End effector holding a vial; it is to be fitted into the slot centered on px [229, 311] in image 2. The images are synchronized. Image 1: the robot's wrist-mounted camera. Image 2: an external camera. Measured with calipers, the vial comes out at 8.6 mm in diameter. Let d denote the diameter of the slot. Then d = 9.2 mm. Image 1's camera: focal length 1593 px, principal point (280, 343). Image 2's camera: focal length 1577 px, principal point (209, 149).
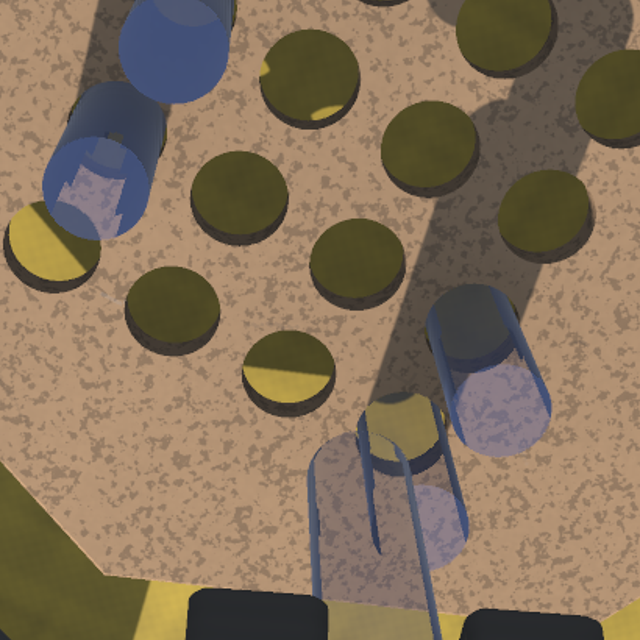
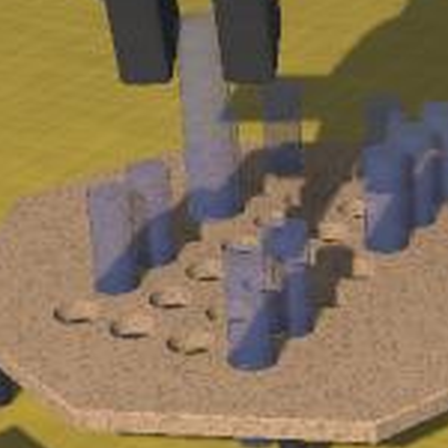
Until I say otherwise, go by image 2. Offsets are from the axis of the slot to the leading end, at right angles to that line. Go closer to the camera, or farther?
Farther.

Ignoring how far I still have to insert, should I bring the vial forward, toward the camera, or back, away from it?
I should bring it back.

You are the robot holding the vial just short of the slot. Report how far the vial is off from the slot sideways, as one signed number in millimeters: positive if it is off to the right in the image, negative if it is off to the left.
-1.8 mm

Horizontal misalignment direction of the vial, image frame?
left

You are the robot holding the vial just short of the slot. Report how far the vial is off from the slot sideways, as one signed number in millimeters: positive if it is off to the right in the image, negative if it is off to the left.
-1.8 mm
